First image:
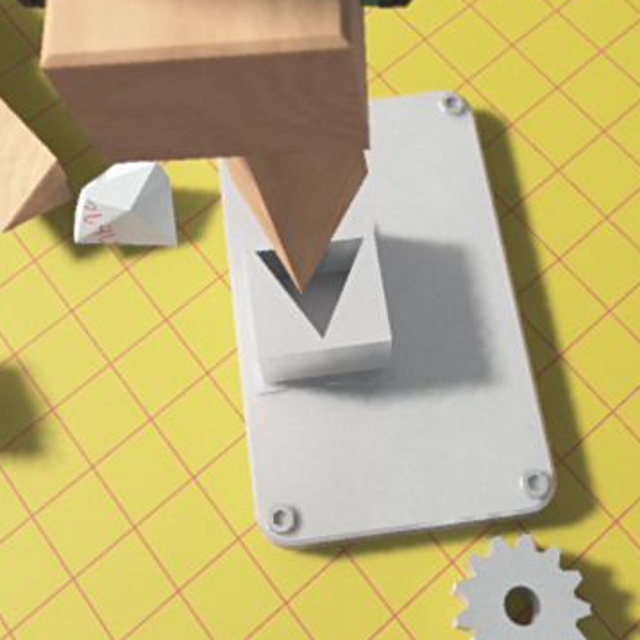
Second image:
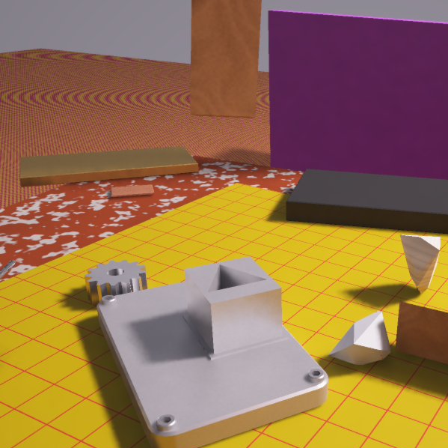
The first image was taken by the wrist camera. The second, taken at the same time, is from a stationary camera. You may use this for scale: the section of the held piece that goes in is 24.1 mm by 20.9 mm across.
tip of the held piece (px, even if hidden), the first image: [300, 215]
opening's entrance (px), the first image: [314, 275]
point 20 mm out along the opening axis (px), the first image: [311, 244]
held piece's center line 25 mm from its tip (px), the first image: [281, 160]
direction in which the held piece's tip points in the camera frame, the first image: [0.14, 0.49, 0.86]
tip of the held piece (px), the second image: [219, 113]
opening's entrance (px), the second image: [231, 278]
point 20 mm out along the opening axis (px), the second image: [229, 233]
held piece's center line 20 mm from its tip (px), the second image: [220, 58]
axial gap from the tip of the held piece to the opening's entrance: 64.6 mm
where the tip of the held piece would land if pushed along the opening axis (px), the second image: [227, 267]
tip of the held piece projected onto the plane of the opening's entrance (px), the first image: [312, 322]

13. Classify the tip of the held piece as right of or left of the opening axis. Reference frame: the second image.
left

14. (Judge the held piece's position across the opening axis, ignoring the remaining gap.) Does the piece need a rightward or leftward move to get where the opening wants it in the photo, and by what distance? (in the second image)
Rightward, 1.7 mm

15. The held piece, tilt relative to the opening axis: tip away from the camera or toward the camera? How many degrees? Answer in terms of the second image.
1.7° toward

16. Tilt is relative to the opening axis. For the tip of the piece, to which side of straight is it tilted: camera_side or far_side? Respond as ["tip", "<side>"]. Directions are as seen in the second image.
["tip", "camera_side"]

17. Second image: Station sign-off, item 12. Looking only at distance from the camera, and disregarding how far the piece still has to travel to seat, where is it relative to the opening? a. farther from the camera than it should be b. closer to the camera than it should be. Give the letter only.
a

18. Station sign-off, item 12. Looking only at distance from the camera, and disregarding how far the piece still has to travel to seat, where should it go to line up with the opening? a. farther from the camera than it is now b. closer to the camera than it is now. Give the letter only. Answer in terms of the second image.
b

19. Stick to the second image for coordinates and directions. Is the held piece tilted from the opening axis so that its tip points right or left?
left

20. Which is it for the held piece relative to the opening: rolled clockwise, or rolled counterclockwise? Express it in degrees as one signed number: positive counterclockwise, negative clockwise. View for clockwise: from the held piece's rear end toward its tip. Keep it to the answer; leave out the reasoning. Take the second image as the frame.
-6.9

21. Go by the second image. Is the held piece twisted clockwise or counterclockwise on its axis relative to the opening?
clockwise

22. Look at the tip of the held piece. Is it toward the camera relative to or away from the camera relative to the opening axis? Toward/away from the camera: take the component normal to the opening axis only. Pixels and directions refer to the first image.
toward

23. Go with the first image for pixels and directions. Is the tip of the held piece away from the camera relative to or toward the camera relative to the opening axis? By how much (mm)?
10.5 mm toward

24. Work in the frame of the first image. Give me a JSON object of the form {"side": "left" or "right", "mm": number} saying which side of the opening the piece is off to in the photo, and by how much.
{"side": "left", "mm": 1.4}

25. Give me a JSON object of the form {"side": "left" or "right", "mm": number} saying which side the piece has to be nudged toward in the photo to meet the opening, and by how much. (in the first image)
{"side": "right", "mm": 1.4}
